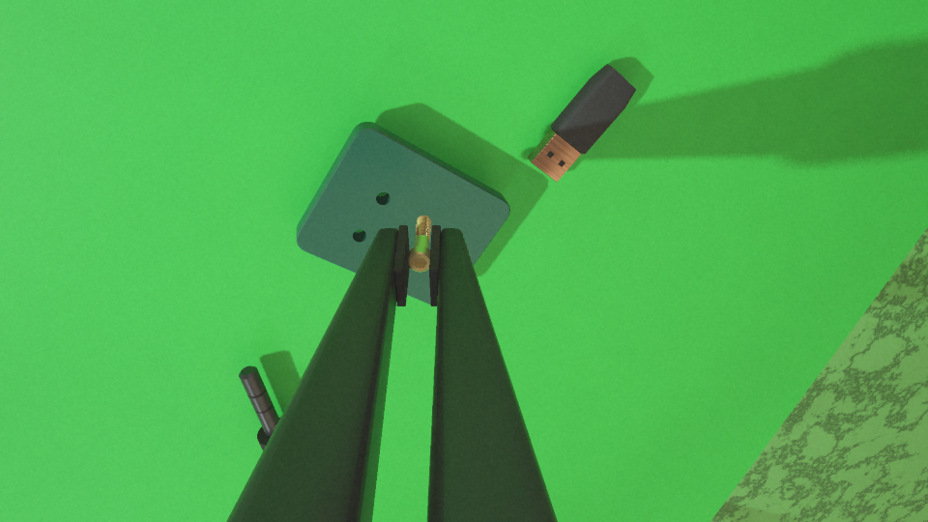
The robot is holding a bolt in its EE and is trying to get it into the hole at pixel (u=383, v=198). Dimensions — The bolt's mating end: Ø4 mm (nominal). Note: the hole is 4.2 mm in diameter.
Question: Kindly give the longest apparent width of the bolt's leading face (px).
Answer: 14 px
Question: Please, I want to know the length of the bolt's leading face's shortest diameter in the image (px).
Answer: 12 px
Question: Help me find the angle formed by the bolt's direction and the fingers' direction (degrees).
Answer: 5 degrees
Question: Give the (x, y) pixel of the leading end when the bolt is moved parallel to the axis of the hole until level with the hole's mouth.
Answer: [415, 197]
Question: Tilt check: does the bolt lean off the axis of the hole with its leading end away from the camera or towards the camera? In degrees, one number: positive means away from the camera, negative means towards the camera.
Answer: -1
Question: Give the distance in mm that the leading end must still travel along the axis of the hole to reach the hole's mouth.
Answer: 15.5 mm
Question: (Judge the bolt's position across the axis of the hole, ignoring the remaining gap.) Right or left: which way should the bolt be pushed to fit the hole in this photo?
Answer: It should be pushed to the left.
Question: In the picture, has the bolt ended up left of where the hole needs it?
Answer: No
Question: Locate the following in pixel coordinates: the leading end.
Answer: [424, 220]
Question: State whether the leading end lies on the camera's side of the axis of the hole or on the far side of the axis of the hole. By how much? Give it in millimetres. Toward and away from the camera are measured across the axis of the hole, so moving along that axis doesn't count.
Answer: far side, 2.7 mm
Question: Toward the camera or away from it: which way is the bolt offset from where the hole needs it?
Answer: Away
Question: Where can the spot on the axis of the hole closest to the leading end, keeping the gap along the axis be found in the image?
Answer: [389, 222]
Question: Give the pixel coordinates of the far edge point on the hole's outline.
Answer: [385, 204]
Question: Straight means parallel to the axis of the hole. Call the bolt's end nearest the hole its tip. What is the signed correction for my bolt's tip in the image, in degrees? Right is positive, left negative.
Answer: -14°
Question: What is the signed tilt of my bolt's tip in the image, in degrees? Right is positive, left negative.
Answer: 14°
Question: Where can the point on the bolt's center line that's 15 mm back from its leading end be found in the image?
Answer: [421, 251]
